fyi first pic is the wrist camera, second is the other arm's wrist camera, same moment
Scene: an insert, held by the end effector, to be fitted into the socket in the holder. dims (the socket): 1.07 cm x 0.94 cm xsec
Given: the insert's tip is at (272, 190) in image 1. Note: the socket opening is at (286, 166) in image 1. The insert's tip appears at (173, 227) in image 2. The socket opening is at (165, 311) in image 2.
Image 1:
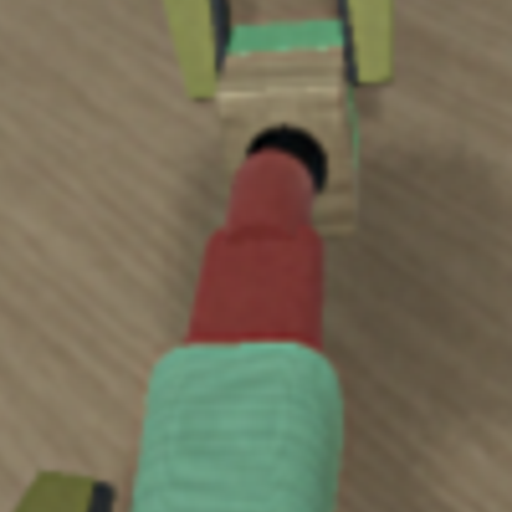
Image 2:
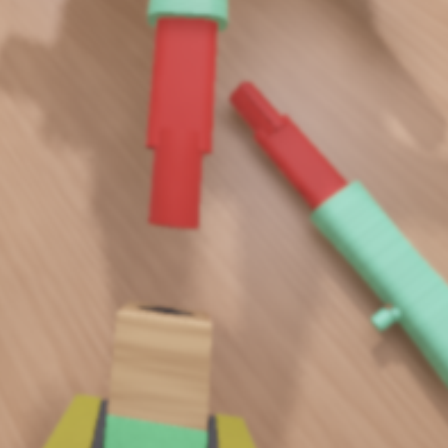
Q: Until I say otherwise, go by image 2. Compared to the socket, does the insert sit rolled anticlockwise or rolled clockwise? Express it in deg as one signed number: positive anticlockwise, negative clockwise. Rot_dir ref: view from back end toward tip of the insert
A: 0

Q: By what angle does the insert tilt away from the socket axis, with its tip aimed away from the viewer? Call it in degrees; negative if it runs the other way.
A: -1

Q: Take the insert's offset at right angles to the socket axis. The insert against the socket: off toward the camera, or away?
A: toward the camera

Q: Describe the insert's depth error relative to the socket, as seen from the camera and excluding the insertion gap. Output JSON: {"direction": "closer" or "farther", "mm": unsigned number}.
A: {"direction": "closer", "mm": 3.0}
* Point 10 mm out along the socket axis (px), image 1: (281, 206)
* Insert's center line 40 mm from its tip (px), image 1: (241, 441)
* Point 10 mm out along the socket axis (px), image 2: (170, 245)
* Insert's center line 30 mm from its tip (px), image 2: (185, 53)
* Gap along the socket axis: 12.8 mm
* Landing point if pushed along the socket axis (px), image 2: (167, 313)
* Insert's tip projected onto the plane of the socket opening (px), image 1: (280, 139)

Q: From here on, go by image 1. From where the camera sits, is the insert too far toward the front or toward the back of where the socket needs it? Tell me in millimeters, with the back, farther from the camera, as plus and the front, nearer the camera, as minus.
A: -2.8 mm

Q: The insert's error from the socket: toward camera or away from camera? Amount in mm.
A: Toward camera, 2.8 mm.
